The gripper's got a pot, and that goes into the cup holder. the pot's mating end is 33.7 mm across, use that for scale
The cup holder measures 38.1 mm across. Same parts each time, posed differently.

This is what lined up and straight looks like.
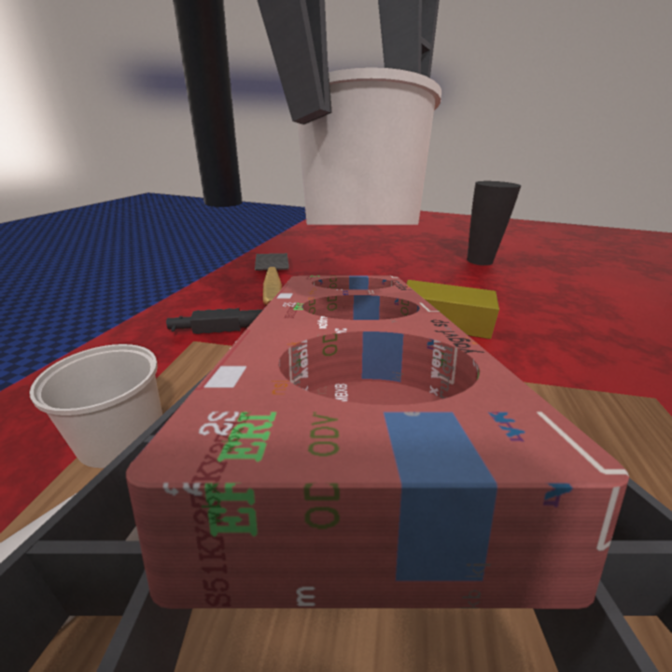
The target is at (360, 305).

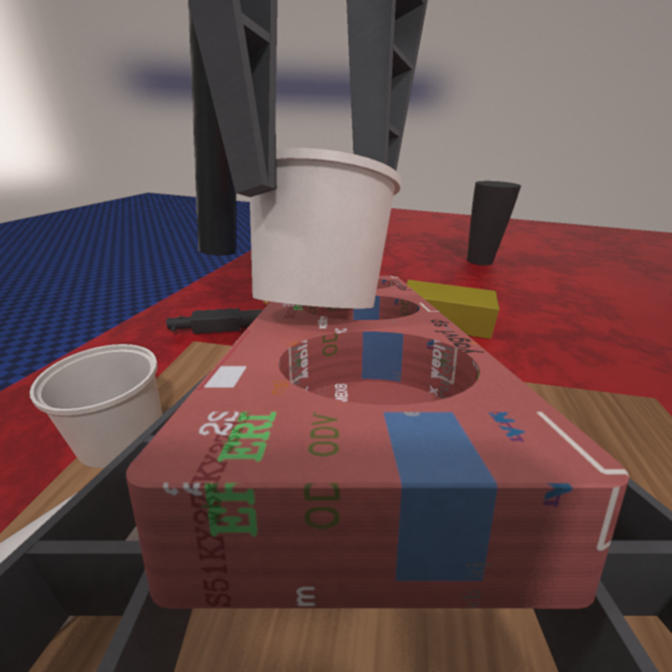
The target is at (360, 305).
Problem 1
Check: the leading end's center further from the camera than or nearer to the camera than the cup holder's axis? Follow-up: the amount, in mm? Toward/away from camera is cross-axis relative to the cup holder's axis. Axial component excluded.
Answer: 15.4 mm nearer
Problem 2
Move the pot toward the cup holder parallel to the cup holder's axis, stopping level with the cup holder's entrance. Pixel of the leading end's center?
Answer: (314, 317)
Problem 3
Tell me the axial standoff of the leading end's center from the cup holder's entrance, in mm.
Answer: 4.6

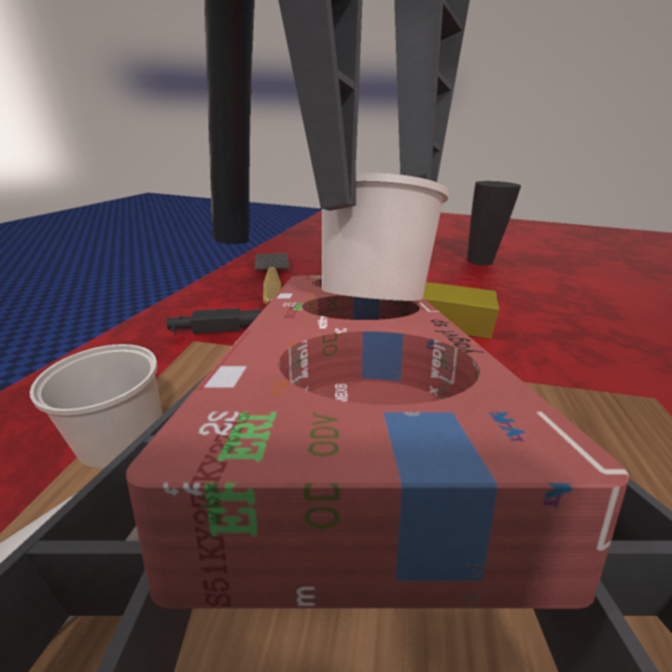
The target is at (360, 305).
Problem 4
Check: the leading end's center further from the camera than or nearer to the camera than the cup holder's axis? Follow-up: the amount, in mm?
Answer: 5.7 mm further
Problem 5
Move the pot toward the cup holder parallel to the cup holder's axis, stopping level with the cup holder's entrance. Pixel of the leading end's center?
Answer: (371, 302)
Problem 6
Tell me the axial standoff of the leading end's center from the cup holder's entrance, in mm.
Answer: 2.8

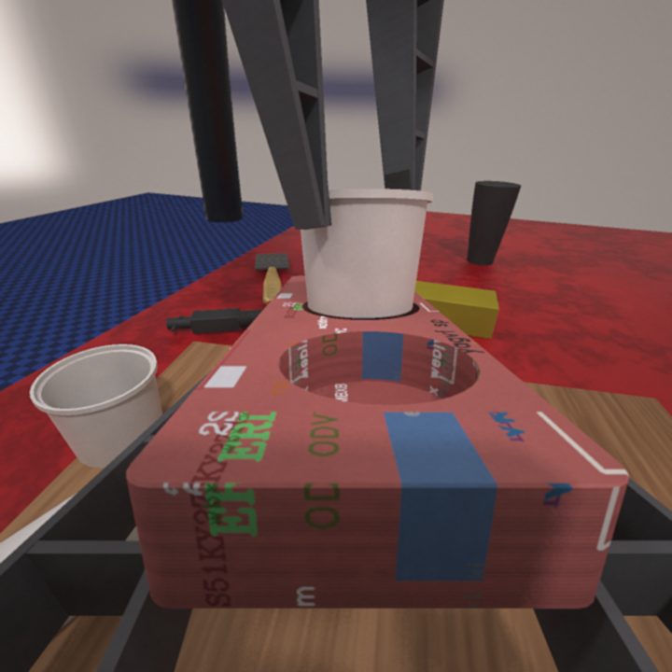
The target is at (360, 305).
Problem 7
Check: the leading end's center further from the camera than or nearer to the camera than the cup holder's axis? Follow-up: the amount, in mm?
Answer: 0.1 mm nearer
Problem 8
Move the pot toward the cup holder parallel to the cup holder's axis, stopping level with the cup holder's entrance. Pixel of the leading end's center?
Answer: (359, 305)
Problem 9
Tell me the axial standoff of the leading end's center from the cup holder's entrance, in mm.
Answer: 0.2

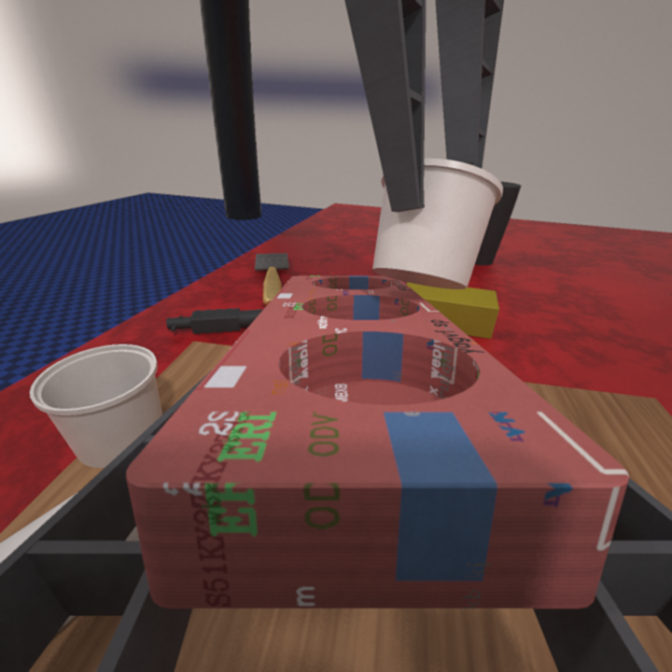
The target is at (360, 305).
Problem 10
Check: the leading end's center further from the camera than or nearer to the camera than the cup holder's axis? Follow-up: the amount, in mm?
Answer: 17.6 mm further
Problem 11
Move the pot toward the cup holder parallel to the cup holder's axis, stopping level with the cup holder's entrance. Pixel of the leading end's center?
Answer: (417, 297)
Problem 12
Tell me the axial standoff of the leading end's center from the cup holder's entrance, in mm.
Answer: 6.5

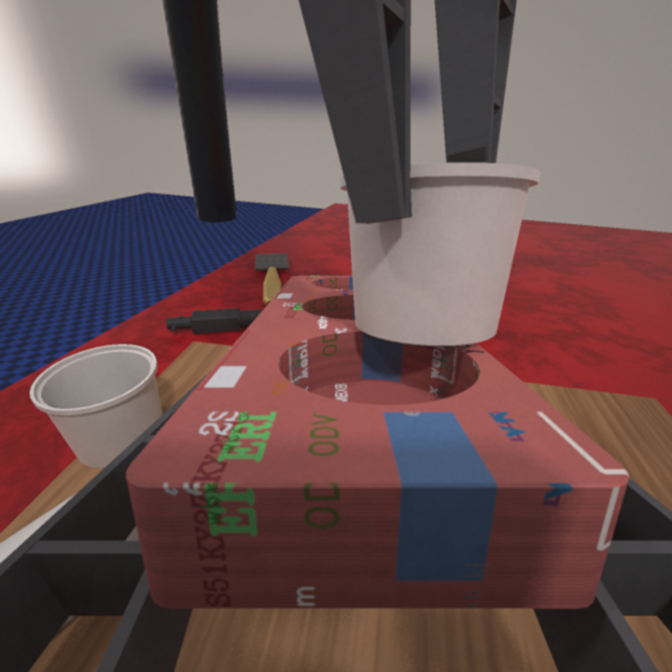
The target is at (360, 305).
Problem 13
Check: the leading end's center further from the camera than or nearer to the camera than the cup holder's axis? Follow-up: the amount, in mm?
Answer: 26.4 mm nearer
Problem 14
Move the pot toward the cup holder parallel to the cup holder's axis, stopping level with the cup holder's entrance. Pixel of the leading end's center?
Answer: (422, 330)
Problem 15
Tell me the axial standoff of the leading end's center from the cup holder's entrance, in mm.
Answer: 1.6

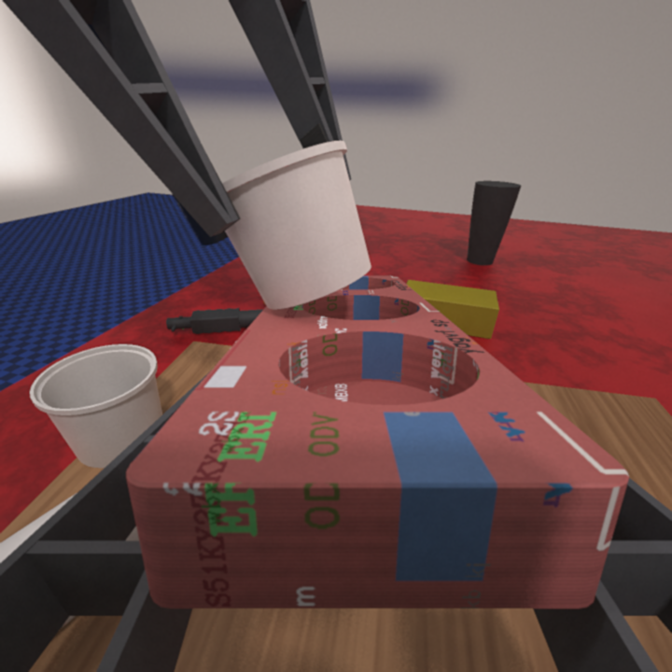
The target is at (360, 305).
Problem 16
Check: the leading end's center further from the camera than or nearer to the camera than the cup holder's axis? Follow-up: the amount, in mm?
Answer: 5.9 mm nearer
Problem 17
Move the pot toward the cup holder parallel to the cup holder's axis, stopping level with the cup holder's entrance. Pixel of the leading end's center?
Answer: (318, 309)
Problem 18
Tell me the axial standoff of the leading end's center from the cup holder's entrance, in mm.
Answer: 7.7

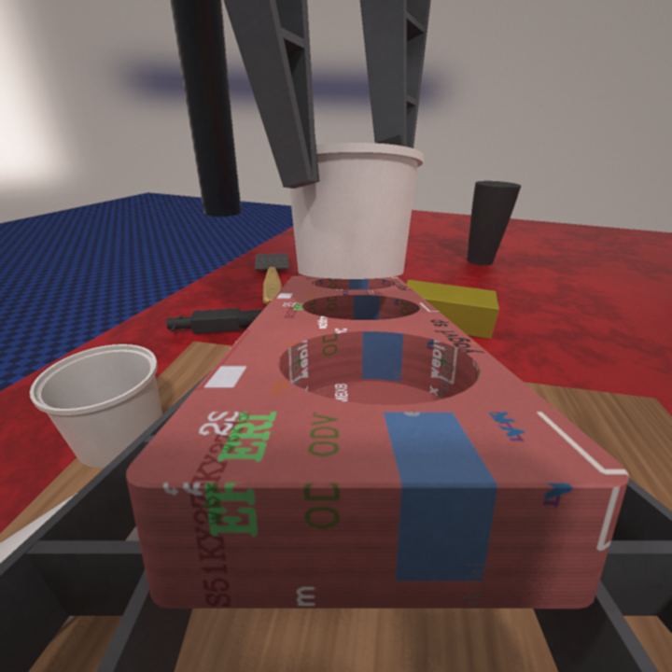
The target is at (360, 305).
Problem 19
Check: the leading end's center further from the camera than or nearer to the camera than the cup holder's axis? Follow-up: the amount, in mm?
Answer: 2.2 mm further
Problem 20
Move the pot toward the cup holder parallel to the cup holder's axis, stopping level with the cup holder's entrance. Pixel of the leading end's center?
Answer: (350, 304)
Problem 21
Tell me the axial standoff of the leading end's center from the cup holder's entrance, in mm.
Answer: 10.7
